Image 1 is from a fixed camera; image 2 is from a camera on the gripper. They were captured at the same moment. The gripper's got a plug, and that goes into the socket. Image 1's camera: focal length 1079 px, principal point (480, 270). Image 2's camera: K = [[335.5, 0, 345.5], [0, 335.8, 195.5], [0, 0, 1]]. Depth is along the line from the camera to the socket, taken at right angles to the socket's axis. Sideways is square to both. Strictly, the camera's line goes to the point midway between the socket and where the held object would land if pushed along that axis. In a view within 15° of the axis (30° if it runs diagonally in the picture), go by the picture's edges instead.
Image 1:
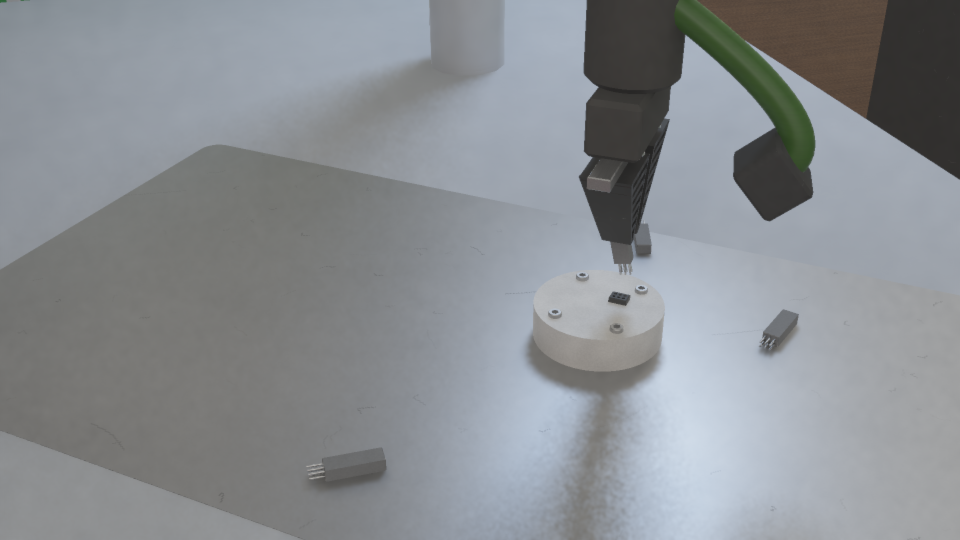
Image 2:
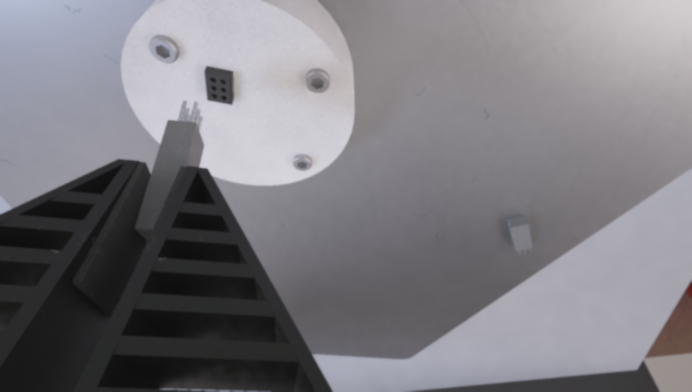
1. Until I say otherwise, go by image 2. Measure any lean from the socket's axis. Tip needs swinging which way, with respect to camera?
Away from the camera.

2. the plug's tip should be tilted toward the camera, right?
no

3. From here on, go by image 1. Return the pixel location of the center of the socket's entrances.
(619, 295)

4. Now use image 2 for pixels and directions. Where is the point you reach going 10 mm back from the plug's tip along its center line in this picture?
(184, 142)

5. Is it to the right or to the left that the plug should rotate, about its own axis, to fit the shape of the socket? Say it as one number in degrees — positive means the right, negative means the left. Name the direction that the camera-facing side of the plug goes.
4

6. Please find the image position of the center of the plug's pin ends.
(193, 109)

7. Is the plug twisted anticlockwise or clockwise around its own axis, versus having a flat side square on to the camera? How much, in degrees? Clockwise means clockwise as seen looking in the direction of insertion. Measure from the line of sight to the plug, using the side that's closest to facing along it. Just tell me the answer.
21 deg anticlockwise

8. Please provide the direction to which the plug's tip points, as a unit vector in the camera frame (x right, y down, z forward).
[-0.01, -0.89, 0.46]

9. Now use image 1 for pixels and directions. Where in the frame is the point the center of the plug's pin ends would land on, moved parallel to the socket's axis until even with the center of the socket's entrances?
(624, 293)

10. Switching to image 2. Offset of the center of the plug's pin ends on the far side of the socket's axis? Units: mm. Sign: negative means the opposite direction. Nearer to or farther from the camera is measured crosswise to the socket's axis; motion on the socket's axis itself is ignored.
-1

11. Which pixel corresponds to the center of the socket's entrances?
(218, 89)

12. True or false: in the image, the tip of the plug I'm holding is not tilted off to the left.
False

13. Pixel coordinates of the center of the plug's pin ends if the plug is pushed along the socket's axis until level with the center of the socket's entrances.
(206, 81)

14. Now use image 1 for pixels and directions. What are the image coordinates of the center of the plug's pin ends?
(626, 273)
